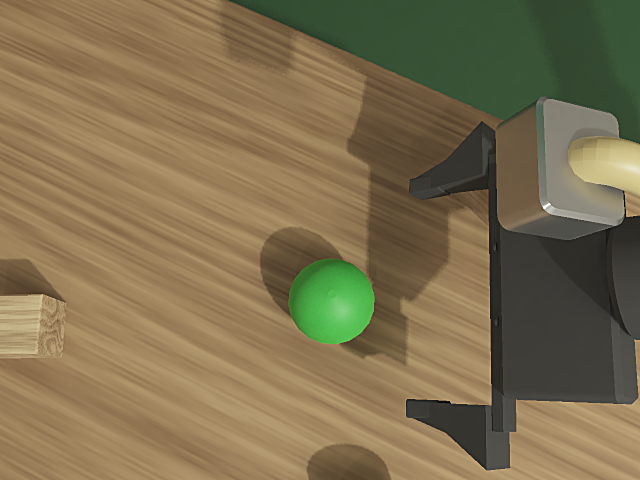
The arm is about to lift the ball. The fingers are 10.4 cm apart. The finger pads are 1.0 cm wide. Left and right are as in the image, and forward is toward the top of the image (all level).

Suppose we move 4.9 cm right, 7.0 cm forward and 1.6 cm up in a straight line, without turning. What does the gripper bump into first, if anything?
Nothing
